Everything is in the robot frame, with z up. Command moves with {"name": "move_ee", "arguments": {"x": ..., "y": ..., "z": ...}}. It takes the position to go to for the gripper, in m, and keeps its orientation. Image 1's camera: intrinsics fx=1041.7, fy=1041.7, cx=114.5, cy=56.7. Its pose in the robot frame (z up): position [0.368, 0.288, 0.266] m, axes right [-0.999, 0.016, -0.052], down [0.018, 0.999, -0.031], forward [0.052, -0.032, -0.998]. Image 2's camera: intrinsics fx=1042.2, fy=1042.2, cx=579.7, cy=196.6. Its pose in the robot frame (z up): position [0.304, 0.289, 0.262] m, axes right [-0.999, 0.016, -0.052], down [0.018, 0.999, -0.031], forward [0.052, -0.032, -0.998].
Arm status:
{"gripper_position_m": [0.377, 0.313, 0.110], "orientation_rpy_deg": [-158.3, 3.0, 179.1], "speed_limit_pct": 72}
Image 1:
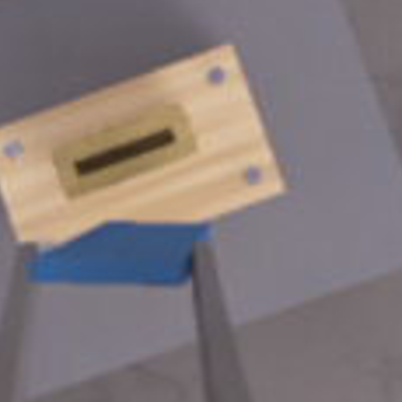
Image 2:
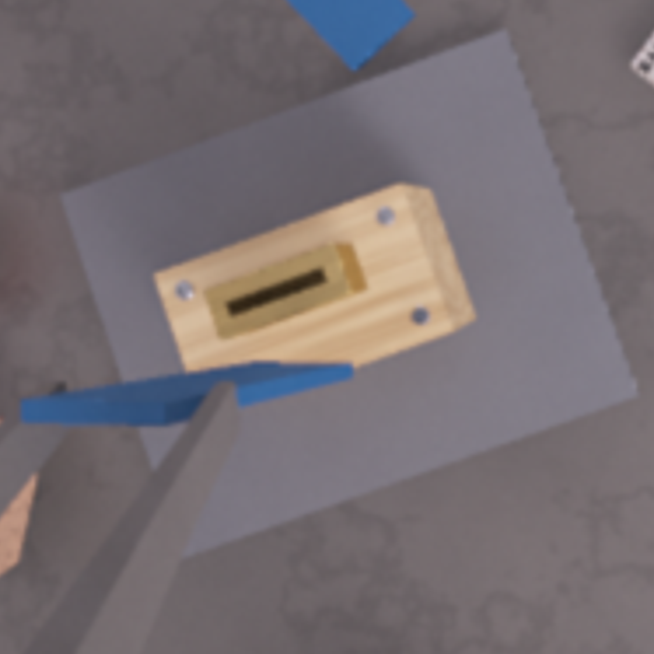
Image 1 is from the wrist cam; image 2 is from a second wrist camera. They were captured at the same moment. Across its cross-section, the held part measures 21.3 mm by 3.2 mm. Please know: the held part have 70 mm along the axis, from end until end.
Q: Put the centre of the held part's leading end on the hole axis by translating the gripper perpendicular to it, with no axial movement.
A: {"name": "move_ee", "arguments": {"x": 0.384, "y": 0.298, "z": 0.110}}
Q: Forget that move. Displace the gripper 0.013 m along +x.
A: {"name": "move_ee", "arguments": {"x": 0.390, "y": 0.313, "z": 0.110}}
